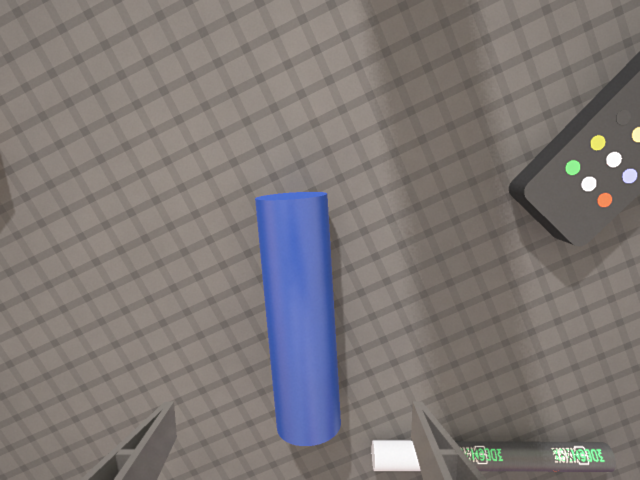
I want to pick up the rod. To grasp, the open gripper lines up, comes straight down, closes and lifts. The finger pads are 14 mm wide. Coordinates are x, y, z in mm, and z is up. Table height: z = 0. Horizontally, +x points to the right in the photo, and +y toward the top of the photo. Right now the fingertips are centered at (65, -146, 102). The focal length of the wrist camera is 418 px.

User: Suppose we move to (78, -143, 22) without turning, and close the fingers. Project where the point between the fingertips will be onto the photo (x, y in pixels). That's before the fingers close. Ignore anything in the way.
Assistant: (328, 318)

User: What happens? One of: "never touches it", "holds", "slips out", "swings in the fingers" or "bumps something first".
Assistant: holds
